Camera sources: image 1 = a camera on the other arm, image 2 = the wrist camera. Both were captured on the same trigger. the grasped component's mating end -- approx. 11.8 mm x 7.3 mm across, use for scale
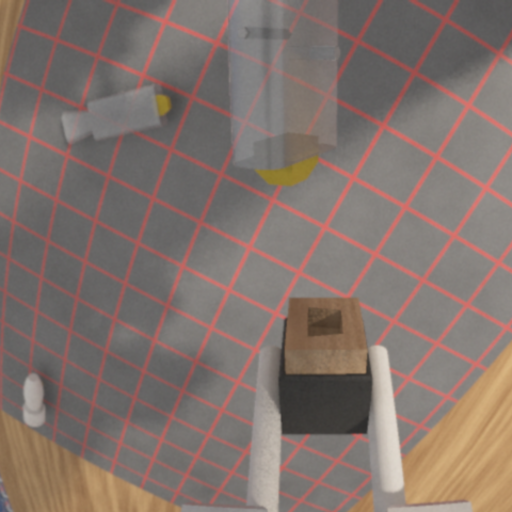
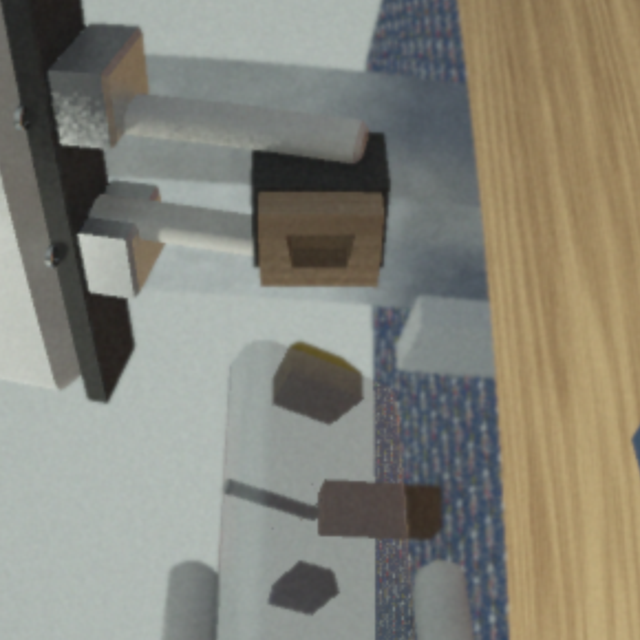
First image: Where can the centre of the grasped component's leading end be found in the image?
(289, 181)
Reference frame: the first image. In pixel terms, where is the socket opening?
(325, 321)
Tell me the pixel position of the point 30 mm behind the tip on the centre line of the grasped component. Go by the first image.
(287, 20)
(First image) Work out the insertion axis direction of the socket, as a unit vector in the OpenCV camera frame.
[0.00, 0.87, 0.49]
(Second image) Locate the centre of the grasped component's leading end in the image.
(313, 357)
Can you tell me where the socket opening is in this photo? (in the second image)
(320, 251)
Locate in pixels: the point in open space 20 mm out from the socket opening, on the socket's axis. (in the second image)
(322, 333)
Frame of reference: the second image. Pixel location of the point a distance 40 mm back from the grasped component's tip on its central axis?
(316, 600)
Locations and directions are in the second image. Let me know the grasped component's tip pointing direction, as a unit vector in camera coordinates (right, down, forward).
[0.00, -0.79, 0.61]
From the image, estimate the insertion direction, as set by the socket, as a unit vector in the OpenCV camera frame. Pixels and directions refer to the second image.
[0.00, -0.79, 0.61]
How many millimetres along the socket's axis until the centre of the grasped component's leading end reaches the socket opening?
32.1 mm
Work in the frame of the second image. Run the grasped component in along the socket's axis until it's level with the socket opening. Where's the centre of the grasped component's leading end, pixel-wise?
(311, 219)
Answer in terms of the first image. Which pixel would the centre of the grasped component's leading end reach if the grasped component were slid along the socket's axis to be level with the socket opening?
(292, 325)
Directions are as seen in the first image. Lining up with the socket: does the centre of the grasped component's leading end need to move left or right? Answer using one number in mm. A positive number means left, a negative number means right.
-7.2
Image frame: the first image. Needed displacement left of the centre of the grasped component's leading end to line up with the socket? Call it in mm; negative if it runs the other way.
-7.2
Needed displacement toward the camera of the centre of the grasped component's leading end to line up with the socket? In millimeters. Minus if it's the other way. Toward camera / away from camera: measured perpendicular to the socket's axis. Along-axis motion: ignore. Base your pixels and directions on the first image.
-1.5
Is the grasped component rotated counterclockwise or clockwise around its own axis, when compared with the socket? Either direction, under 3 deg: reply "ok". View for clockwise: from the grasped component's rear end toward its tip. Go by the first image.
Clockwise
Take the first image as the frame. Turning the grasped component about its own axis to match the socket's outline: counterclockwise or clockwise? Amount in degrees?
Counterclockwise, 29 deg
